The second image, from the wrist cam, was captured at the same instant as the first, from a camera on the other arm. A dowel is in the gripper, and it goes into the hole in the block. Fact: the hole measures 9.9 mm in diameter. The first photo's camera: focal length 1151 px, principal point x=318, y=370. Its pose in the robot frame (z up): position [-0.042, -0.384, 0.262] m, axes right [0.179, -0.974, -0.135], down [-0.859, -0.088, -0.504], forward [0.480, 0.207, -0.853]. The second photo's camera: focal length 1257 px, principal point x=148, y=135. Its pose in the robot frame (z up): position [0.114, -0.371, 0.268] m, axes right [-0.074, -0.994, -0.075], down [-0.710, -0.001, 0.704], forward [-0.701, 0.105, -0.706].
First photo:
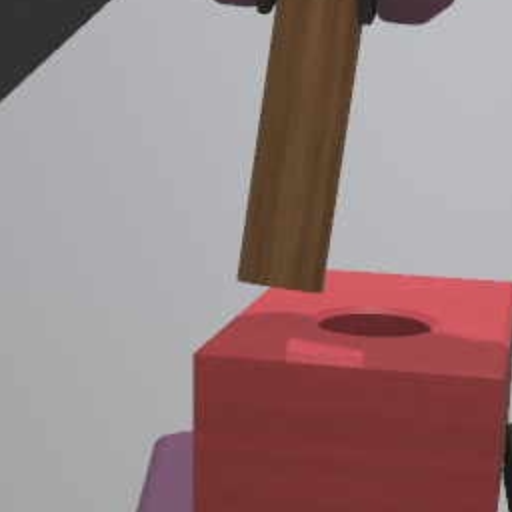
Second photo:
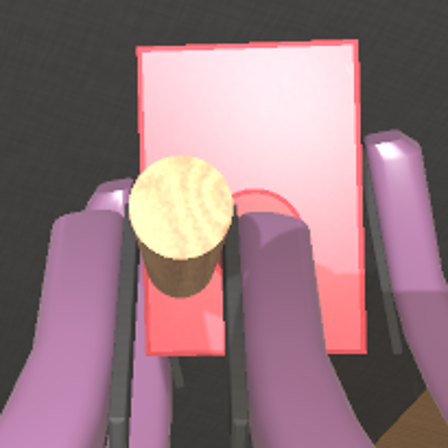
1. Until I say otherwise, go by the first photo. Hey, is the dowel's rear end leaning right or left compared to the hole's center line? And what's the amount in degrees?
7 degrees right
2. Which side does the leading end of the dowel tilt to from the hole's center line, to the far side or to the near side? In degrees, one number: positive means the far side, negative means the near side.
-10
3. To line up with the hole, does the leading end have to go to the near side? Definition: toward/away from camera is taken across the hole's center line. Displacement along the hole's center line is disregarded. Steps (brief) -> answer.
Leading end at x=279, y=286, hole at x=374, y=320
Gap along the axis ≈ 2.9 mm
Pushed straight in, it lands at x=278, y=319
Its miss has a component of 1.9 px to the near side
Scale that way ≈ 2.79 px/mm
Offset = 1.9 / 2.79 = 0.7 mm
Answer: no
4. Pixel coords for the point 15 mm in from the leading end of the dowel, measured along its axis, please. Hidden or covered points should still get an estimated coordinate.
x=305, y=108
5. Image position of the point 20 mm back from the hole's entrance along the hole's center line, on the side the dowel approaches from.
x=384, y=81
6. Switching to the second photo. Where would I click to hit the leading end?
x=180, y=263
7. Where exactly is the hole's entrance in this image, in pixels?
x=254, y=239
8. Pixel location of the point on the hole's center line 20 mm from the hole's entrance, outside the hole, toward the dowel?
x=250, y=260
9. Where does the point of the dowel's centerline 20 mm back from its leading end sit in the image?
x=180, y=244
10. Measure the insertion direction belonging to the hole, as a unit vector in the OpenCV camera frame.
[0.11, -0.01, 0.99]
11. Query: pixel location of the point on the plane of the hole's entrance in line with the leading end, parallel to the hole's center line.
x=182, y=260
